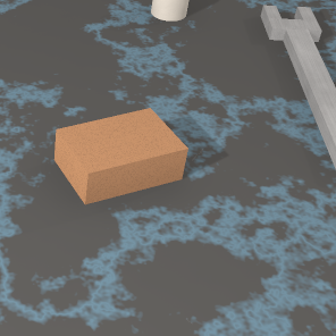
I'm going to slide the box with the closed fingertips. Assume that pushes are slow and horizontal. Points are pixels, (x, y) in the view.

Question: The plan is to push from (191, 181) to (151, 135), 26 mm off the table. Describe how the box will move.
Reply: It slides, and turns counterclockwise by about 35° (seen from above).
